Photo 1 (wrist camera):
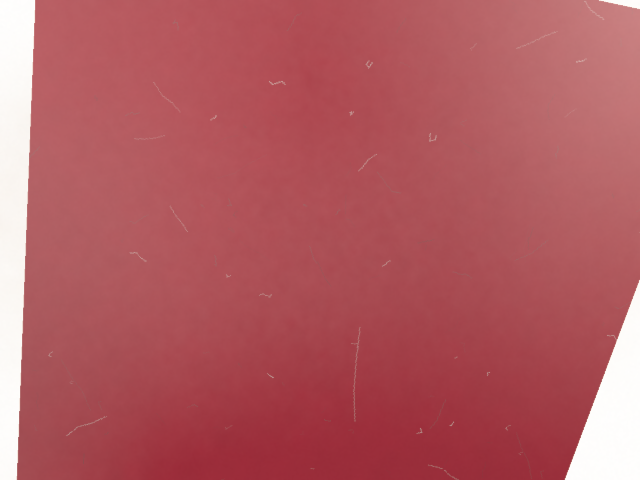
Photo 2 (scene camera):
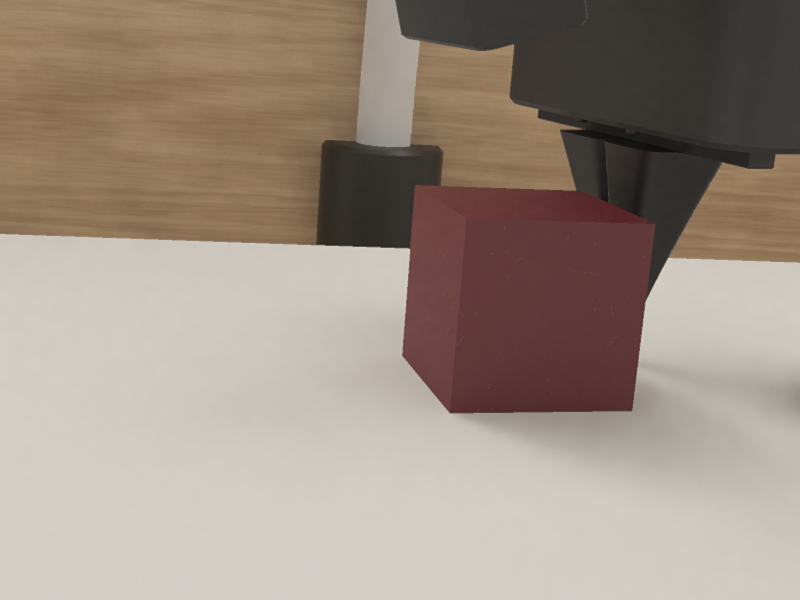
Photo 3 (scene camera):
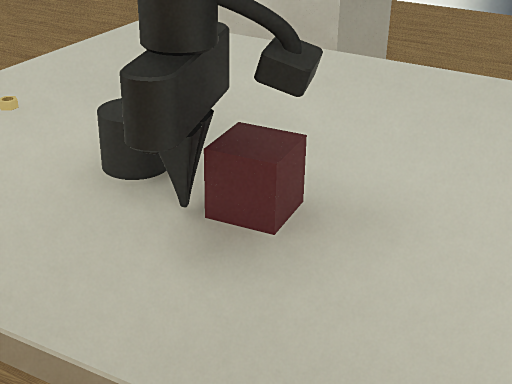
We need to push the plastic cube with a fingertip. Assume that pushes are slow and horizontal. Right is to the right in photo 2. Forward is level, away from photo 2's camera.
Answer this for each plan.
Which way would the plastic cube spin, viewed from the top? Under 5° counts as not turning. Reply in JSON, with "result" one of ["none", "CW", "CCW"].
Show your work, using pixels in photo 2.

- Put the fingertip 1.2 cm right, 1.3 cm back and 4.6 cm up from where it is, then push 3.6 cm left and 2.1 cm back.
Center of mass: (520, 294)
Path: (670, 235) to (579, 239)
Looking along the push, its line passes 0.3 cm left of the center of mass.
That leaves almost no lever to turn it.
Answer: {"result": "none"}
